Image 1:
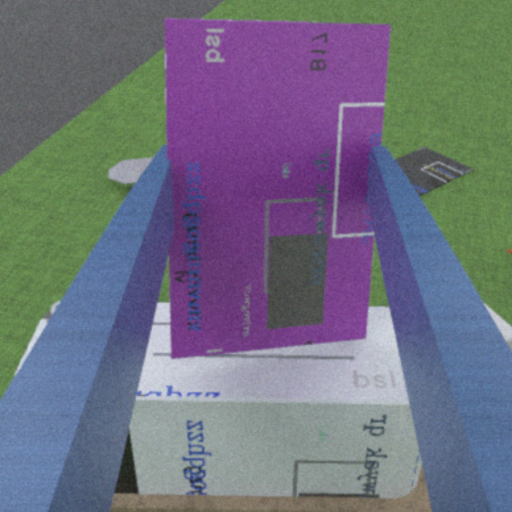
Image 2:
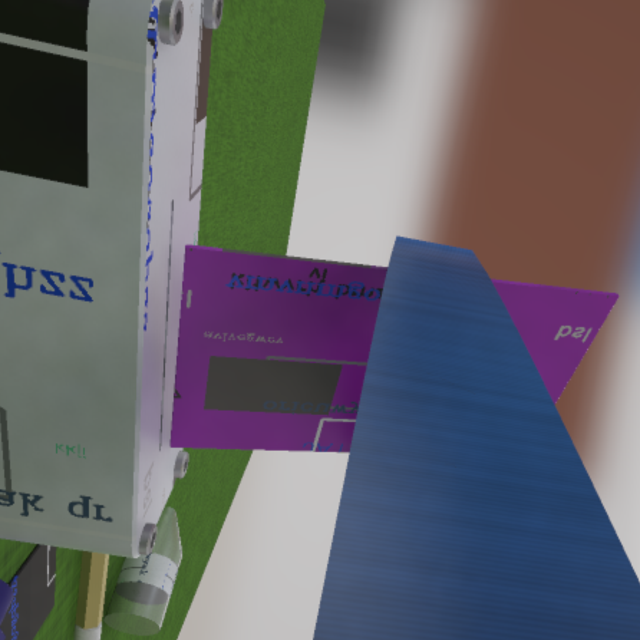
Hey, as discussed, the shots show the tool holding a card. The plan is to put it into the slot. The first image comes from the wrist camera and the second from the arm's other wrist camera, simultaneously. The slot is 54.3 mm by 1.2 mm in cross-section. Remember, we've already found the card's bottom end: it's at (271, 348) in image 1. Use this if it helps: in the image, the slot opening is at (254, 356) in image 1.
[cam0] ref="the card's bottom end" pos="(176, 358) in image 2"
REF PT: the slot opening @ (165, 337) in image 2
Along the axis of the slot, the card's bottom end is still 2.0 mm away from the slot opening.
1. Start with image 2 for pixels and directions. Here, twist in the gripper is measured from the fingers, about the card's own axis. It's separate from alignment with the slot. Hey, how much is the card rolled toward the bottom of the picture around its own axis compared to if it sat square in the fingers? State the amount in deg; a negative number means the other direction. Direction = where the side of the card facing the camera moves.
14

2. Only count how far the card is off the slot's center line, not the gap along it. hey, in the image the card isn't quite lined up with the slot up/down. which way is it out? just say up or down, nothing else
down

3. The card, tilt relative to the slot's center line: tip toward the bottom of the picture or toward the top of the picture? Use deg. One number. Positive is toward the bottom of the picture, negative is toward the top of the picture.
6

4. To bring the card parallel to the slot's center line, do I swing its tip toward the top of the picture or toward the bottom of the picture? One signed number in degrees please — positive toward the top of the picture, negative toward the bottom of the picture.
6

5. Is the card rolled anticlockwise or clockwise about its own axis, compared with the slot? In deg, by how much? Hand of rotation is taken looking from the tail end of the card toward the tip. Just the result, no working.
anticlockwise, 14°

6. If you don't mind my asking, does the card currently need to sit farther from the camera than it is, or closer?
closer

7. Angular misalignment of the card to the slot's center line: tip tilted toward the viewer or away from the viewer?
toward

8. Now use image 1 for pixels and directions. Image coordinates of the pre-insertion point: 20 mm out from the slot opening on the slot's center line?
(254, 299)

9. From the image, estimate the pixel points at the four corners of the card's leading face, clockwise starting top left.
(176, 357), (360, 338), (361, 339), (176, 359)

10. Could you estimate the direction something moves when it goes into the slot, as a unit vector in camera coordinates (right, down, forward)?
[-0.02, 0.87, 0.50]

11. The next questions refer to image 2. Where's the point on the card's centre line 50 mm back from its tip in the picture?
(419, 374)

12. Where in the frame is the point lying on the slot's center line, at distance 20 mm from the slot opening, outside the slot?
(271, 356)

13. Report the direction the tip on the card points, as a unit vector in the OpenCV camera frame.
[-0.95, -0.06, -0.32]

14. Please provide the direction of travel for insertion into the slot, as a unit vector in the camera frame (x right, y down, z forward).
[-0.98, -0.18, -0.11]

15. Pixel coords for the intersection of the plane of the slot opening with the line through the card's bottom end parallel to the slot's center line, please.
(166, 356)

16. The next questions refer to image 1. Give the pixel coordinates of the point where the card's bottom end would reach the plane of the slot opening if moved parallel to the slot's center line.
(271, 353)

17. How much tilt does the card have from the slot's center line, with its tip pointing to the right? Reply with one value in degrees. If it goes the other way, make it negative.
-1
